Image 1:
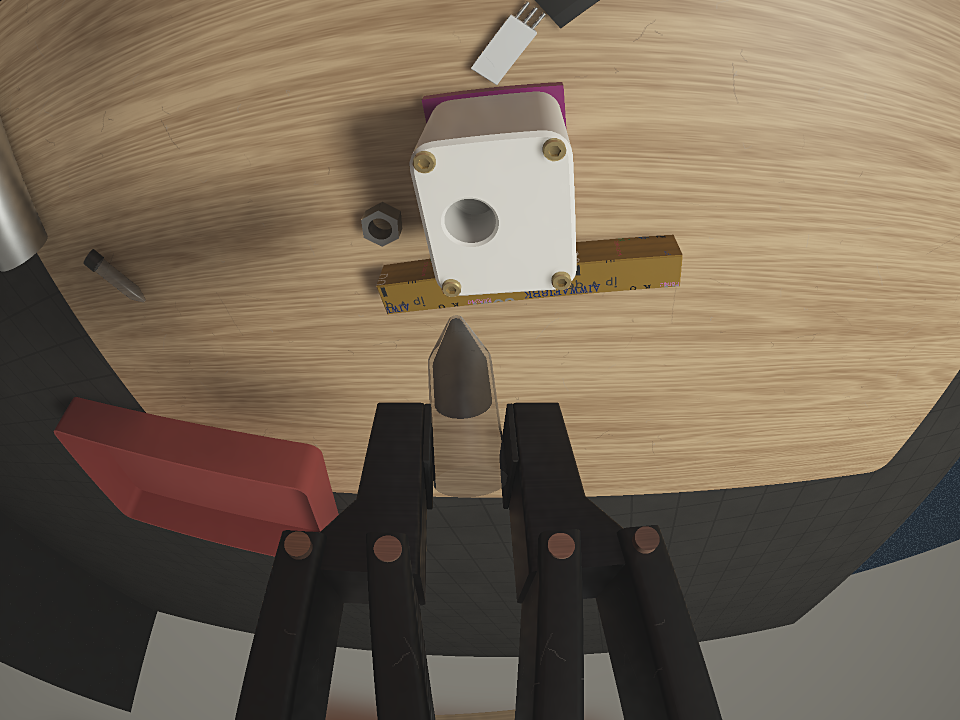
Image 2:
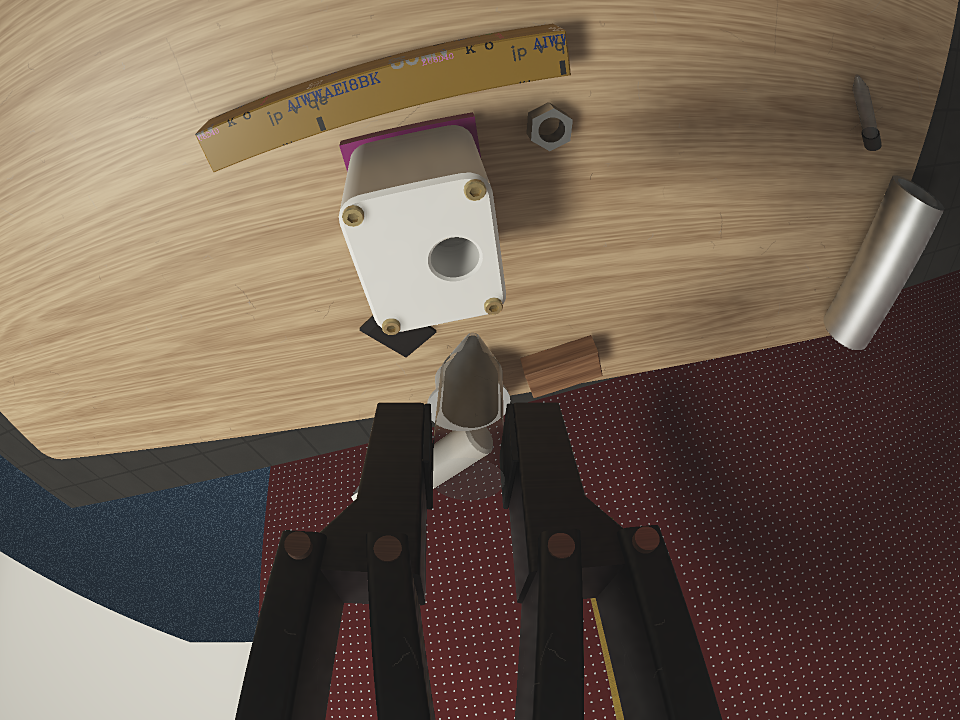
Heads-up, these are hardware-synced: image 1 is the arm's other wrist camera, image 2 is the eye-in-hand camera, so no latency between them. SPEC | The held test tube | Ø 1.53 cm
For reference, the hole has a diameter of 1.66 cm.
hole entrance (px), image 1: (469, 223)
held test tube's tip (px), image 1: (455, 320)
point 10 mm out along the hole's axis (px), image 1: (467, 239)
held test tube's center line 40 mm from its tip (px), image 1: (468, 459)
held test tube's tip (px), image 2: (472, 338)
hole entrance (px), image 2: (455, 259)
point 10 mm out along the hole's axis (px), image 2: (458, 277)
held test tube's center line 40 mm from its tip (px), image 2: (468, 459)
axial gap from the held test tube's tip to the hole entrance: 42.7 mm
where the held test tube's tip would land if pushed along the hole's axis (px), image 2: (456, 249)
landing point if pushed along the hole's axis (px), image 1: (468, 233)
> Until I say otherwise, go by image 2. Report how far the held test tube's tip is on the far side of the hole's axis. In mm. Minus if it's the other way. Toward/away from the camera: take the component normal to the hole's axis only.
-3.9
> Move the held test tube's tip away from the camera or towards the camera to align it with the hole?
away
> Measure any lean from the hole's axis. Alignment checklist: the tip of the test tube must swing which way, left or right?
left
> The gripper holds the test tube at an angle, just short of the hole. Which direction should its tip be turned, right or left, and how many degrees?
Left, 8 degrees
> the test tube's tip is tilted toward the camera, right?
no
